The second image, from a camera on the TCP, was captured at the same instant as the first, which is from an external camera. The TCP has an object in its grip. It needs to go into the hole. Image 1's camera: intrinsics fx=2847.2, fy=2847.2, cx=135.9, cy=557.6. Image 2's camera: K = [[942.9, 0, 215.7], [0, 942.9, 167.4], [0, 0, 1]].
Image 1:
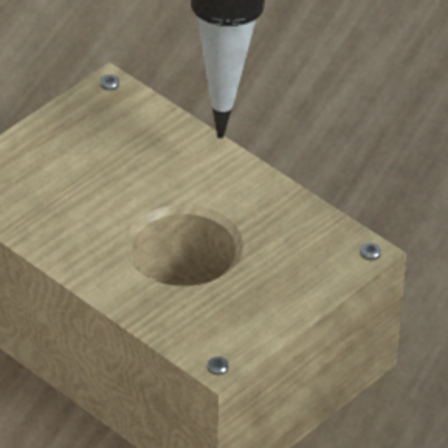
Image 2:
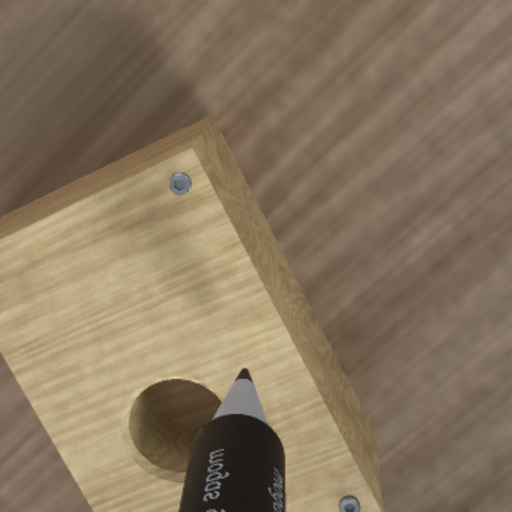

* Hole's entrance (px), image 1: x=184, y=244
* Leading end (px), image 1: x=220, y=136
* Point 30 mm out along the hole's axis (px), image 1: x=184, y=139
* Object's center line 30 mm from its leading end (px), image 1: x=226, y=23
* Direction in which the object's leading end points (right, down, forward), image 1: [-0.02, 0.69, 0.72]
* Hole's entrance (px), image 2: x=178, y=430
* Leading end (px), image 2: x=244, y=371
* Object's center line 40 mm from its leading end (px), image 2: x=235, y=474
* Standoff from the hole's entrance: 10.1 mm
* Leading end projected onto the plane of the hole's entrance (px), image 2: x=248, y=349
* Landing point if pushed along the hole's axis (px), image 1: x=219, y=171
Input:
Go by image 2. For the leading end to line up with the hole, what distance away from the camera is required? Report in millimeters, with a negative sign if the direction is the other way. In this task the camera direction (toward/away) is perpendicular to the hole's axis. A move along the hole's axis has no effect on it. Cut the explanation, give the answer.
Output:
+22.3
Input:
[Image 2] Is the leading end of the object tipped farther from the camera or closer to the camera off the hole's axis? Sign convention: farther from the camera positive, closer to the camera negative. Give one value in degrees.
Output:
+3.5
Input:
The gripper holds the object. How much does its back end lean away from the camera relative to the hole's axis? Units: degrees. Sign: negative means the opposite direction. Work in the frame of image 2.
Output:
-3.5
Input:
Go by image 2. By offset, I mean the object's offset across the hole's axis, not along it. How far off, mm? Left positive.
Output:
-10.5 mm
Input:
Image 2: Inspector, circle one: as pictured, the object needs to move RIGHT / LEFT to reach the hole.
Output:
Left
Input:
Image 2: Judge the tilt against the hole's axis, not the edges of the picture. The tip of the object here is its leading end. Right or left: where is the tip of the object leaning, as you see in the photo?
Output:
left
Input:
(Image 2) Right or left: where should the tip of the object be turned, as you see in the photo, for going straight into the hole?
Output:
right
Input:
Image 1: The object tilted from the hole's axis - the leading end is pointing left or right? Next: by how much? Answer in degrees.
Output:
Left, 1.5°
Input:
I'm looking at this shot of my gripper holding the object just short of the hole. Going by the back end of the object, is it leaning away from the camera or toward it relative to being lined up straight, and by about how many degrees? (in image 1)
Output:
Away from the camera, 3.7°
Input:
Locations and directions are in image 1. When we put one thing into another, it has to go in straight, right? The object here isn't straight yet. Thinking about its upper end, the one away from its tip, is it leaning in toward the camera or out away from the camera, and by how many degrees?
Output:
Out away from the camera, 3.7 degrees.
